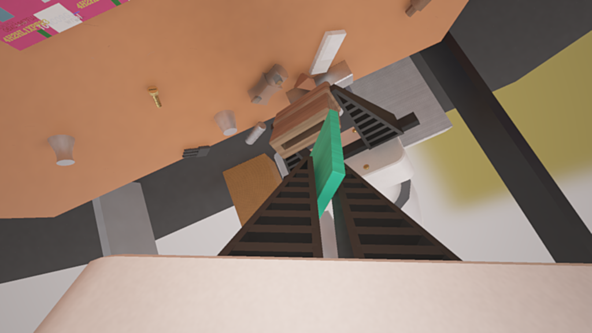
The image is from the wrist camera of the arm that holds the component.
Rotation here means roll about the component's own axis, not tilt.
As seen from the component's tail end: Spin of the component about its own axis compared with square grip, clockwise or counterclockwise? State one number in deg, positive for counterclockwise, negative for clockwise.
-17
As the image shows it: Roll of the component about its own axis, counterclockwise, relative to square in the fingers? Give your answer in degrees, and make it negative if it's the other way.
-17
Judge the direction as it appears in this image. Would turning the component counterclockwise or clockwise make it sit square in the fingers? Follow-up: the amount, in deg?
counterclockwise, 17 degrees
